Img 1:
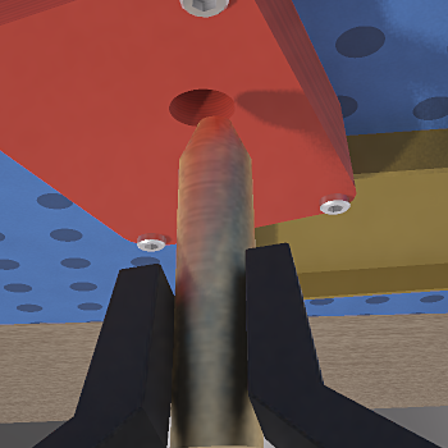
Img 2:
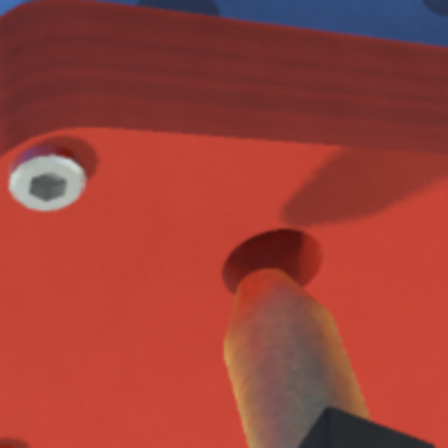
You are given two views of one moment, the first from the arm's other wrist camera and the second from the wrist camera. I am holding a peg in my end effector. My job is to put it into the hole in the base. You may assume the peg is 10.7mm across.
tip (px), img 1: (215,124)
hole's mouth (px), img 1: (202,108)
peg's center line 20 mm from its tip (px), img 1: (215,252)
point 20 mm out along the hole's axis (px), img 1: (204,221)
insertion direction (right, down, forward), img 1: [-0.05, -0.79, 0.61]
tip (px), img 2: (262,285)
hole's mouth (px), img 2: (273,266)
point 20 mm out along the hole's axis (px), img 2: (323,422)
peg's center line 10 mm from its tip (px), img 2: (289,369)
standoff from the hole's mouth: 6 mm
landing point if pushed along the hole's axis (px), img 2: (248,240)
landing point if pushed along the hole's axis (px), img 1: (214,90)
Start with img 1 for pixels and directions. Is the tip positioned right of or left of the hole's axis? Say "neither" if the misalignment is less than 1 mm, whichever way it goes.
right
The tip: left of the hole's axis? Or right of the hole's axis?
right
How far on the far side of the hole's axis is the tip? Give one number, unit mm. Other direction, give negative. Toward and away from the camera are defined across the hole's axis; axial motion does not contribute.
-5
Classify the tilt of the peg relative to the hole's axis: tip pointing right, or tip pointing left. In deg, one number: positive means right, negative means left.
+1
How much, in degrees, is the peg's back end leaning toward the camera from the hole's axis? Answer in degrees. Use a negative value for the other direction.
-2
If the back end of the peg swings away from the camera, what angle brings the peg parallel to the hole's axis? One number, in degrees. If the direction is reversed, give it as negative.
-2
